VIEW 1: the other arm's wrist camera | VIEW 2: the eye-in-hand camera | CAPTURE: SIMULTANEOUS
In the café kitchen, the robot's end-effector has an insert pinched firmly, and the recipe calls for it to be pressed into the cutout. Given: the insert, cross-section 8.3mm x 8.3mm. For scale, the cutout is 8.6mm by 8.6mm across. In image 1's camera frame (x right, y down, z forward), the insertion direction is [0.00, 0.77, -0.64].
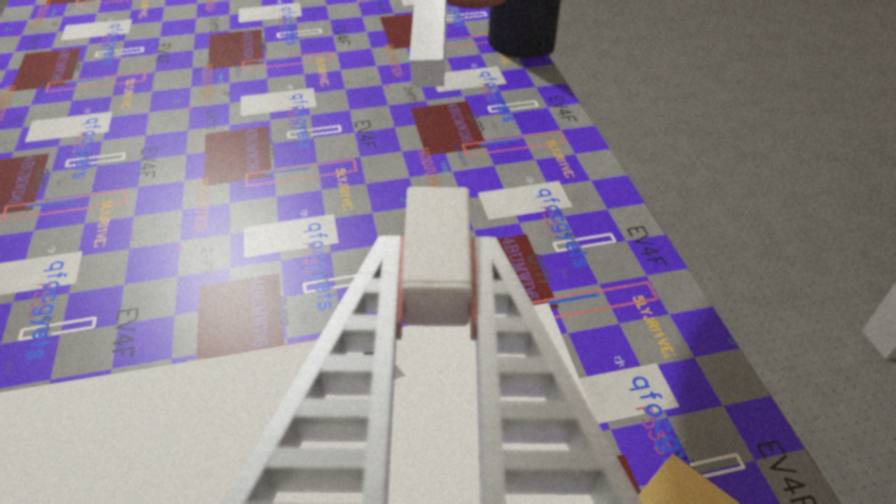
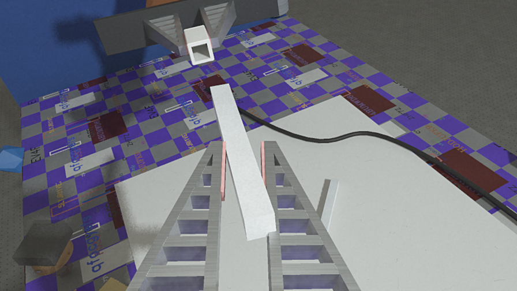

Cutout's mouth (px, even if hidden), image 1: [438, 207]
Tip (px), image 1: [427, 73]
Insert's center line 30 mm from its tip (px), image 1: [431, 9]
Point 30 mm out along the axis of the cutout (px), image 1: [439, 113]
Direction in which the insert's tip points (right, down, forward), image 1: [-0.02, 0.77, -0.64]
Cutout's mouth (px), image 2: [200, 52]
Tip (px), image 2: [220, 93]
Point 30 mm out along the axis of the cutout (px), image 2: [207, 74]
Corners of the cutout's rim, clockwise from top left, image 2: [191, 46], [206, 43], [210, 58], [195, 61]
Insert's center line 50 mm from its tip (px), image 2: [240, 159]
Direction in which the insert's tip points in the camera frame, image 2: [-0.21, -0.55, 0.81]
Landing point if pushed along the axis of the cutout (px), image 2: [207, 54]
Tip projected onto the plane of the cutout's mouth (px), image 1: [422, 213]

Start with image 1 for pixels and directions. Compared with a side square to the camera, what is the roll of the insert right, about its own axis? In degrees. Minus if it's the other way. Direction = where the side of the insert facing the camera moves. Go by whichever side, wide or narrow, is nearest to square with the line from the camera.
-7

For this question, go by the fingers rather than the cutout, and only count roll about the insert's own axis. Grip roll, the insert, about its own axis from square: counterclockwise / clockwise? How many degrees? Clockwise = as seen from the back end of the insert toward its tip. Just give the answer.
Counterclockwise, 6°

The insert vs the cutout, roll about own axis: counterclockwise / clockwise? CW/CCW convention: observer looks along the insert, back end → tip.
Clockwise

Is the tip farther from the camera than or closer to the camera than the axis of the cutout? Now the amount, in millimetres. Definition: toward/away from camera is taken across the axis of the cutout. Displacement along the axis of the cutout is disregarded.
Farther, 2.1 mm

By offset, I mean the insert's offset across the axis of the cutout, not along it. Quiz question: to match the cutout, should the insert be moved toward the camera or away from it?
Toward it

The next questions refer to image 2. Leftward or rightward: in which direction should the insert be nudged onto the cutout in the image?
Leftward
